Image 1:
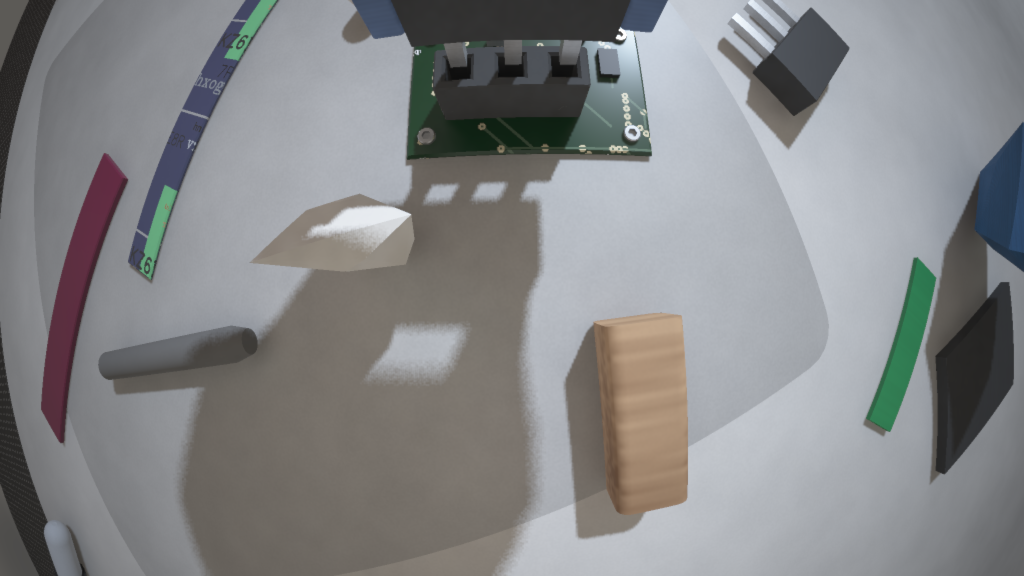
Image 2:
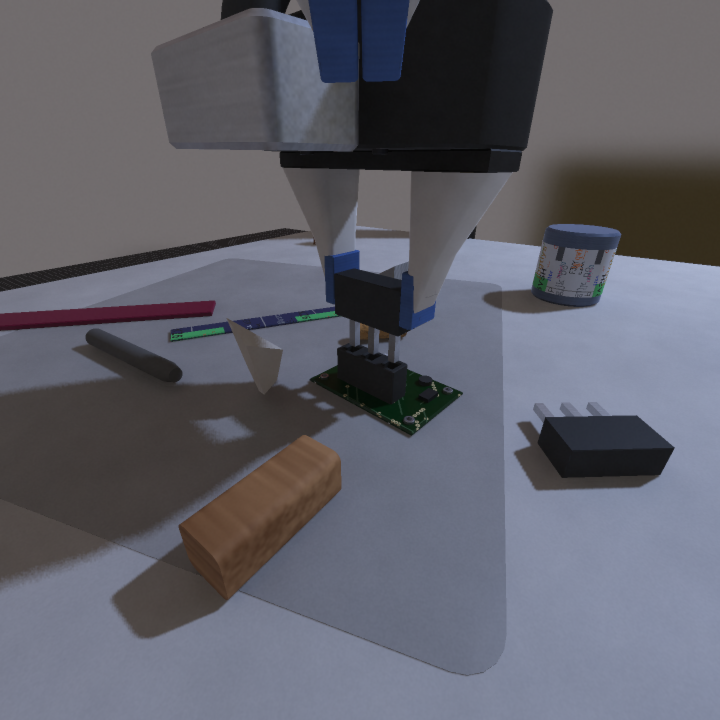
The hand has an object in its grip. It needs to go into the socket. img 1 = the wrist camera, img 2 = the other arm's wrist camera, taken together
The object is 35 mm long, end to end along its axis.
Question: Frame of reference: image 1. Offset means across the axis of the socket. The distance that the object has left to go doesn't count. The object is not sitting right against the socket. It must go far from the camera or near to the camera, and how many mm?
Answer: Near to the camera, by 0.9 mm.

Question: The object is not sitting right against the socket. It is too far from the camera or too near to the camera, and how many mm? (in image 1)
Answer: Too far from the camera, by 0.9 mm.
